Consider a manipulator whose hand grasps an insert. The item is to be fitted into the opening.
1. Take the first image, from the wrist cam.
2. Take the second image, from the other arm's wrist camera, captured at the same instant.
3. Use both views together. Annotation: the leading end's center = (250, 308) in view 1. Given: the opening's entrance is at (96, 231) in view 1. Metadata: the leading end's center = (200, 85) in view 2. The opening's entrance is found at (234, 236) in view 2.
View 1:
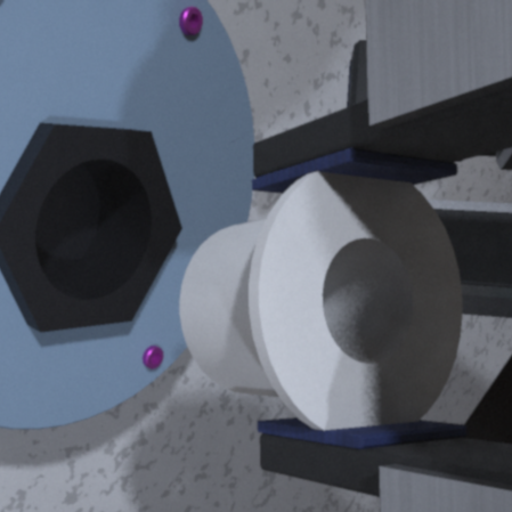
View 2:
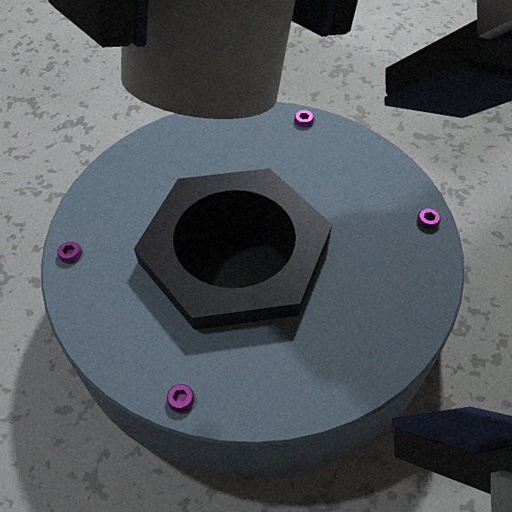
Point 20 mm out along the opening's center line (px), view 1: (154, 249)
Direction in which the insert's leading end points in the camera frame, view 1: [-0.45, 0.04, 0.89]
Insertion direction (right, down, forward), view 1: [-0.57, -0.27, 0.78]
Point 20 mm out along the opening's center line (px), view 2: (231, 182)
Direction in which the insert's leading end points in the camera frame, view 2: [-0.16, 0.78, 0.60]
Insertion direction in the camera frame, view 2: [0.00, 0.56, 0.83]
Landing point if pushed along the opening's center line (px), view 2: (216, 241)
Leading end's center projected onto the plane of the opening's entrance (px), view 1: (89, 251)
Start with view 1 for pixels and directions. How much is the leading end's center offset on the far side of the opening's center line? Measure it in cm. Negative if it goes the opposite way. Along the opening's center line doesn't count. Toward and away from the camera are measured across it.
0.0
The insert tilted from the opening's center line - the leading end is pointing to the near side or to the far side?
Far side
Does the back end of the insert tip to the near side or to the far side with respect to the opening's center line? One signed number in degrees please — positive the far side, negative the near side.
-13
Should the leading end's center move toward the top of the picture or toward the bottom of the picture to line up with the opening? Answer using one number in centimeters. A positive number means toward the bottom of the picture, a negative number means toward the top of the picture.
-0.5
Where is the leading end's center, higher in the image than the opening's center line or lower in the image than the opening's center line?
Lower
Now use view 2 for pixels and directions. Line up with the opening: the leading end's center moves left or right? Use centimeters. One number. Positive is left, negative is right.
-0.5
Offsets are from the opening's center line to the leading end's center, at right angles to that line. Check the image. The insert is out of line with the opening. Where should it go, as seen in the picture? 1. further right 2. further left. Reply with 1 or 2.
1
